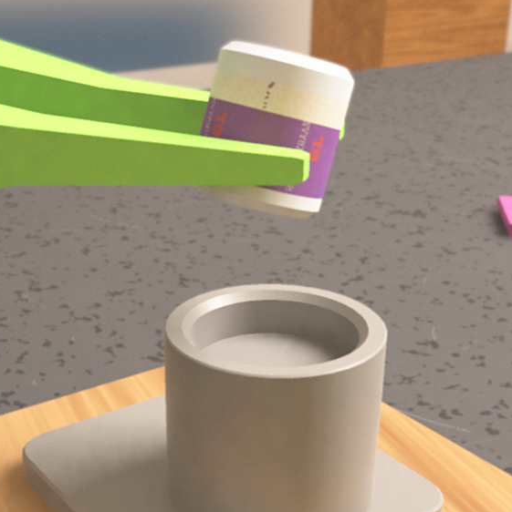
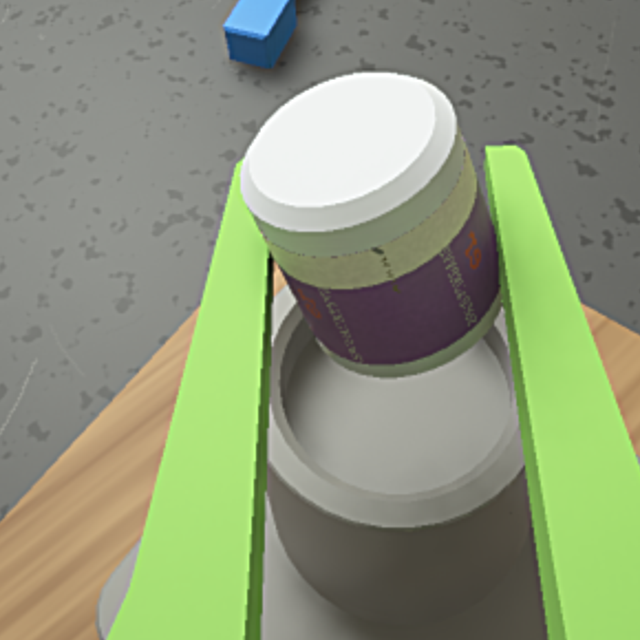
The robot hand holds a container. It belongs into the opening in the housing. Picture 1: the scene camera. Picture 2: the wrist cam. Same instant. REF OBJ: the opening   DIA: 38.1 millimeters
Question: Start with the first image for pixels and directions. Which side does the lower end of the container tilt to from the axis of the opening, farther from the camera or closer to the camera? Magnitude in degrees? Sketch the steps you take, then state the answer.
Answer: If it were straight, the container would be seen about 73° from end-on
It's seen about 85° from end-on
Its rear end leans 85 - 73 = 12° farther from the camera, so its lower end points closer to the camera
Final answer: 12 deg closer
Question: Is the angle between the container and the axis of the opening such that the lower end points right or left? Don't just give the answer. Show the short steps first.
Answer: Lower end at (251, 202)
30 mm back along its center line: (288, 60)
If it were straight, that would be at (254, 57)
The difference has a component of 34.8 px right
At about 4.98 px/mm, that's 34.8 / 4.98 = 7.0 mm
Its rear end leans asin(7.0 / 30) = 13° that way, so its lower end points left
Final answer: left
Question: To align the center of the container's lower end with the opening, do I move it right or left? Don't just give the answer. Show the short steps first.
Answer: Lower end at (251, 202), opening at (274, 325)
Gap along the axis ≈ 28.9 mm
Pushed straight in, it lands at (249, 326)
Its miss has a component of 25.4 px left
Scale that way ≈ 4.47 px/mm
Offset = 25.4 / 4.47 = 5.7 mm
Final answer: right
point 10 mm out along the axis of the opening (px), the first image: (275, 284)
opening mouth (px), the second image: (395, 369)
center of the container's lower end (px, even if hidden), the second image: (411, 299)
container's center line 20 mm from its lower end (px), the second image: (367, 197)
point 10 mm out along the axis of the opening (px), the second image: (394, 337)
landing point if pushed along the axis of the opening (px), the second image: (413, 399)
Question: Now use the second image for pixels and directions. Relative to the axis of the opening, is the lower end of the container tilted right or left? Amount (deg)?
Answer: 15 deg right
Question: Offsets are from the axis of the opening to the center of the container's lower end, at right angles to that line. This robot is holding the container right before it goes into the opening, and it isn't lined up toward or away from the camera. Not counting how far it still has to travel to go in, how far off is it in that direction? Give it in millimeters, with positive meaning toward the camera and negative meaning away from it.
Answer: +5.1 mm
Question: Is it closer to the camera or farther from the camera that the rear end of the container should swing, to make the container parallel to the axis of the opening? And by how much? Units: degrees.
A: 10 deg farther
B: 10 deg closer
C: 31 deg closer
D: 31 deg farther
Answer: B
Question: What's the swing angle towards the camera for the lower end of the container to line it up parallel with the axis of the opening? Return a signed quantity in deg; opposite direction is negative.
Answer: -10
